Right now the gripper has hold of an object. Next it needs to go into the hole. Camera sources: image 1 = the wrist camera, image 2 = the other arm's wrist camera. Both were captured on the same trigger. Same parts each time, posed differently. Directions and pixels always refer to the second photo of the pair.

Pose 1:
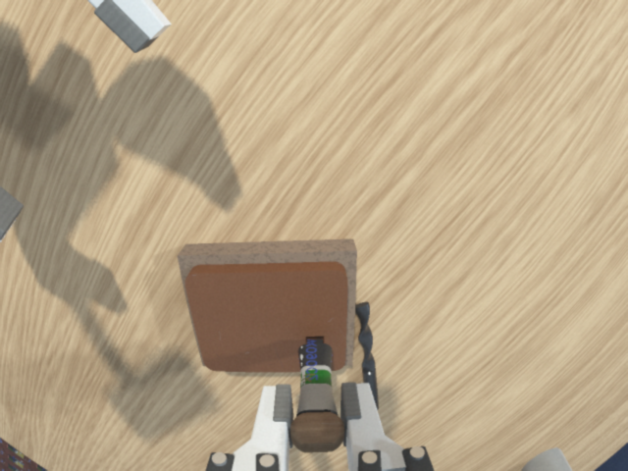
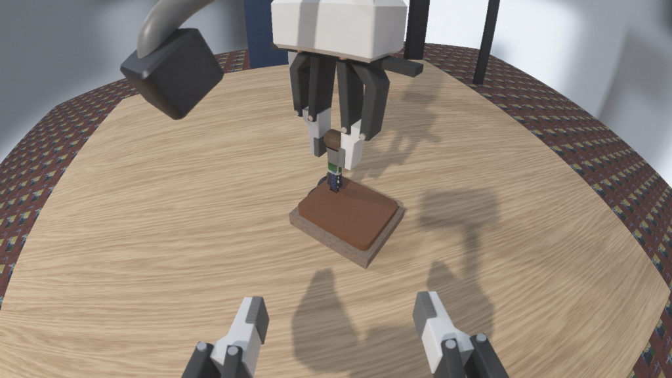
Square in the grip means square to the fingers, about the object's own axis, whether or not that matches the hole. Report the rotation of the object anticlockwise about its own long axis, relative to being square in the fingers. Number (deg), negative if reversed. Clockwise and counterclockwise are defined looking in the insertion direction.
0
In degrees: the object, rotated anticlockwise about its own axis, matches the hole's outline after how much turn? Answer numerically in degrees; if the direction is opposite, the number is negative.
0
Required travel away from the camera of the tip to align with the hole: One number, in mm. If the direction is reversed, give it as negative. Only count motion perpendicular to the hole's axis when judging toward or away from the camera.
0.0
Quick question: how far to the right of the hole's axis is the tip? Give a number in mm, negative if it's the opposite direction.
0.0
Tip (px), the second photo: [334, 188]
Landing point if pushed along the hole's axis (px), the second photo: [334, 189]
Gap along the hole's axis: 1.2 mm

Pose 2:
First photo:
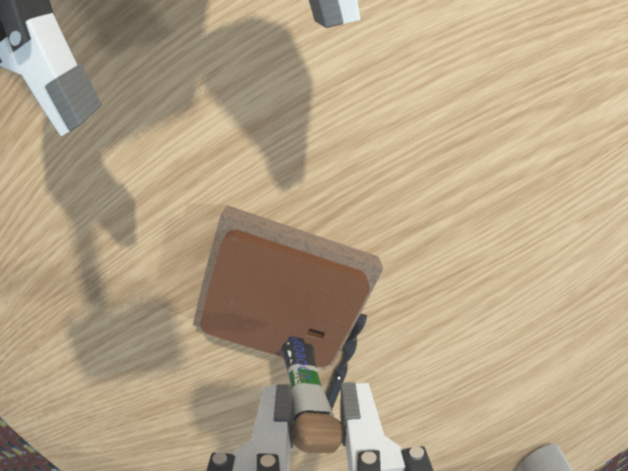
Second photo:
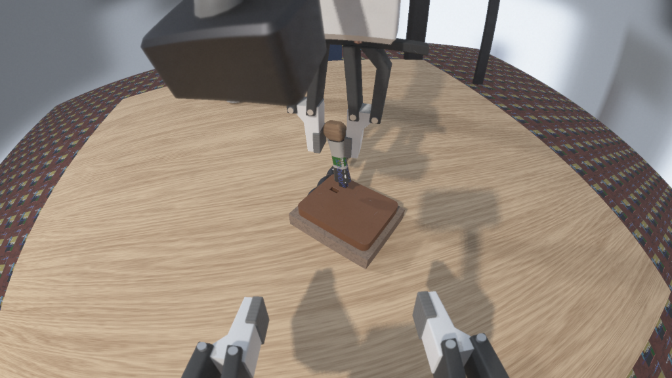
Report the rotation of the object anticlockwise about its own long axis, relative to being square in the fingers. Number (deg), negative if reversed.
-23
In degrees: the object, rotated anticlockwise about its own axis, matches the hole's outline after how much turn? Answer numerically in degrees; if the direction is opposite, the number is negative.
1
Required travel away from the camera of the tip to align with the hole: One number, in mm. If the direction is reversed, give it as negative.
8.7
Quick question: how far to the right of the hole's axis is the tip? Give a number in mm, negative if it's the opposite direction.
8.2
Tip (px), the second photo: [343, 186]
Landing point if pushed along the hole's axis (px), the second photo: [343, 196]
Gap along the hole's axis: 12.5 mm

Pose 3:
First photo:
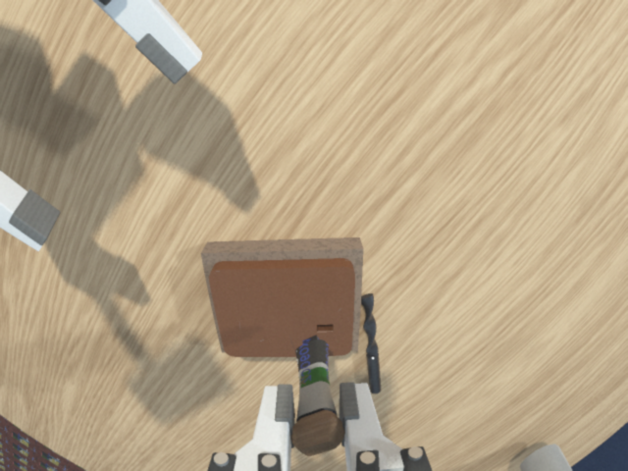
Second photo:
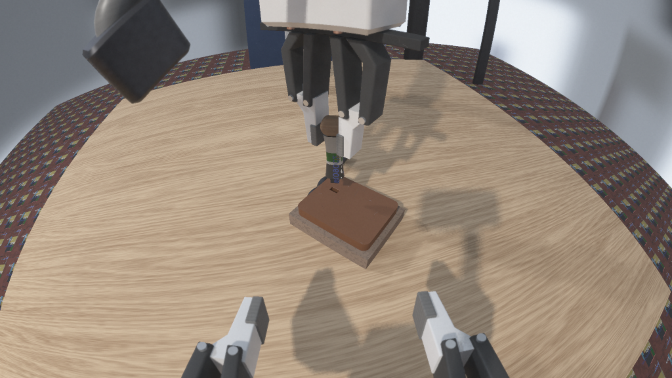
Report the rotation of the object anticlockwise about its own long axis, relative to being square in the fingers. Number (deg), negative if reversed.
27
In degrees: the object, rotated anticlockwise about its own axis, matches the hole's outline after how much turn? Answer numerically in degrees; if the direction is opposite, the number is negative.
-27
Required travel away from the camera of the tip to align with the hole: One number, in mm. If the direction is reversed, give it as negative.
12.1
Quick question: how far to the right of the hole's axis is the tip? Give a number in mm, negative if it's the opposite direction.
0.3
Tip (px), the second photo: [335, 181]
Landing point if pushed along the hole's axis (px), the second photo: [334, 199]
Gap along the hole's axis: 20.2 mm

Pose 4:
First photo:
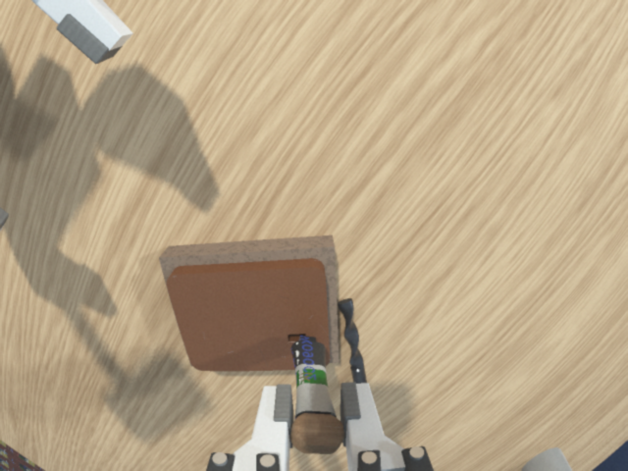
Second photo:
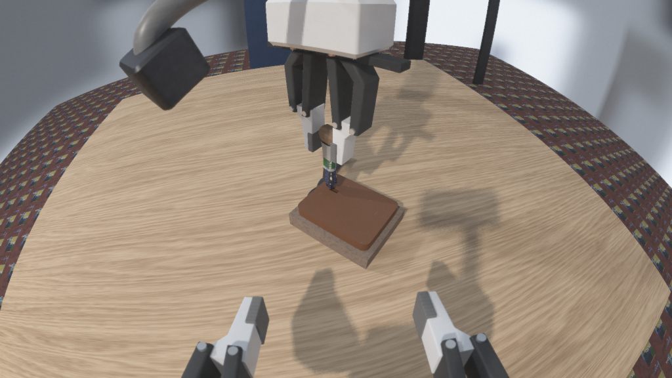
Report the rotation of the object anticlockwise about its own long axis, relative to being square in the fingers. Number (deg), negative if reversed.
-14
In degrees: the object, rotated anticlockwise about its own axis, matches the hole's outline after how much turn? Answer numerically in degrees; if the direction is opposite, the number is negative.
16
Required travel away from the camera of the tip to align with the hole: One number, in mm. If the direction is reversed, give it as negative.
-2.3
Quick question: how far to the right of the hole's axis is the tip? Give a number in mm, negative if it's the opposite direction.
-4.4
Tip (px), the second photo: [329, 186]
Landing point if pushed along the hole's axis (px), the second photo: [329, 188]
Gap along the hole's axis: 1.8 mm

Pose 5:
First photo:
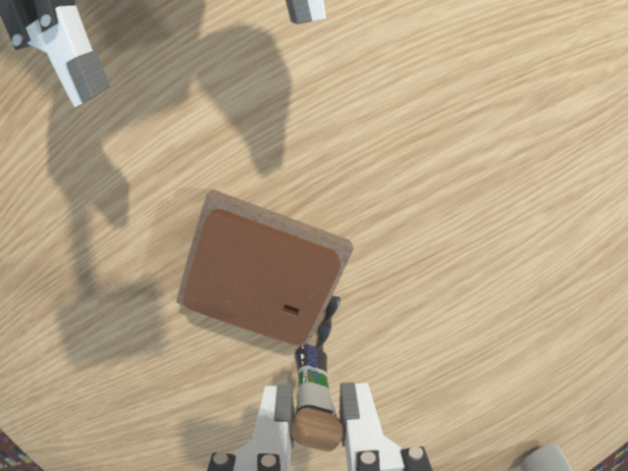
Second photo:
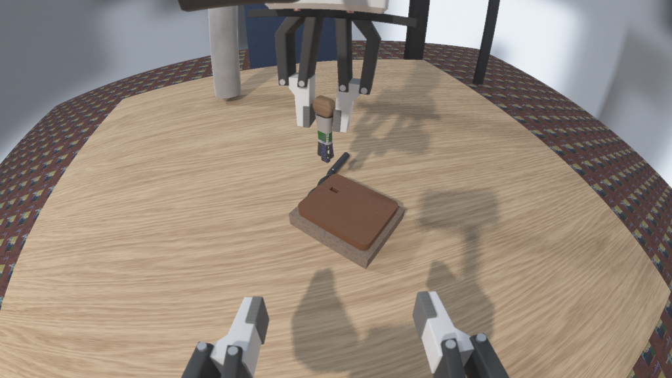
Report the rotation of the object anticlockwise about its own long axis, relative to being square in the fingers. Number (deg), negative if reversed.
-26
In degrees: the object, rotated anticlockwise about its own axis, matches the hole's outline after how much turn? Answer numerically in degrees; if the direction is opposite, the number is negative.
3
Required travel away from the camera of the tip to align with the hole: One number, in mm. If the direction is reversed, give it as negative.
-7.5
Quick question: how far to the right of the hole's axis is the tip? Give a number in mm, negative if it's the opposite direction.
-7.9
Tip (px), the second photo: [325, 160]
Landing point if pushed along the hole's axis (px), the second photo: [326, 184]
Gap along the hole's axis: 27.8 mm
